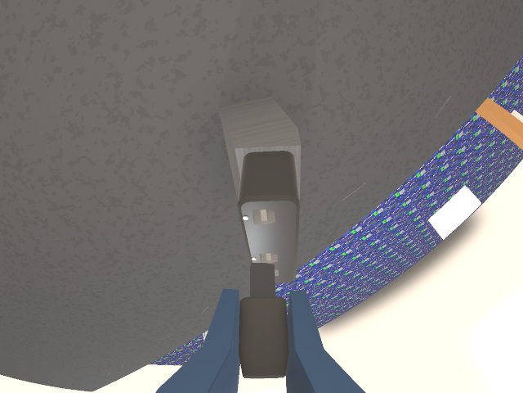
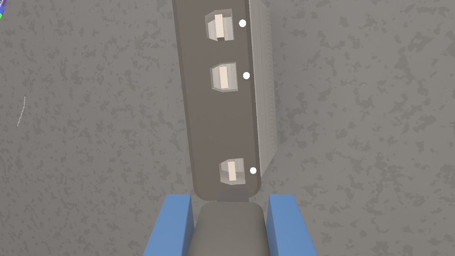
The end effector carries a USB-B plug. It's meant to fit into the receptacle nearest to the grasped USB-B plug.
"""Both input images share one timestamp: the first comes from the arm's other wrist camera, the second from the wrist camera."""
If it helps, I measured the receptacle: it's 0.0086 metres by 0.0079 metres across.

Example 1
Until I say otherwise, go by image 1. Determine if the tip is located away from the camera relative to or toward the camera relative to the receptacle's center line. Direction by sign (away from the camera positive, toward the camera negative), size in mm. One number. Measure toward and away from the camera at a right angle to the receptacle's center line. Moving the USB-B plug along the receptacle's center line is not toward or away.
-0.6
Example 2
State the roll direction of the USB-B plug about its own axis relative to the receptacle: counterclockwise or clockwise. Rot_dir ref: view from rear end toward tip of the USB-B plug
Clockwise
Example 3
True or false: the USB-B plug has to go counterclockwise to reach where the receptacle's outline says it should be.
True.
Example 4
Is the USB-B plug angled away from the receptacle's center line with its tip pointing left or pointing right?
Left
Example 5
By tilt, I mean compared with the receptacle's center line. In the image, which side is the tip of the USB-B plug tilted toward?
Left
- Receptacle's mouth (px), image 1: [263, 217]
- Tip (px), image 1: [262, 268]
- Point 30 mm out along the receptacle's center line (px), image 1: [261, 294]
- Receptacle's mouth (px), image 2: [232, 172]
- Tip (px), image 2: [233, 203]
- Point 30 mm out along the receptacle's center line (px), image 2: [233, 217]
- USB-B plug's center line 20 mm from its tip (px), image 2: [230, 251]
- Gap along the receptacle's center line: 21.5 mm
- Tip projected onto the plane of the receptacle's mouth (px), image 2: [232, 173]
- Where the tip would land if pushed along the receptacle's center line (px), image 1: [263, 216]
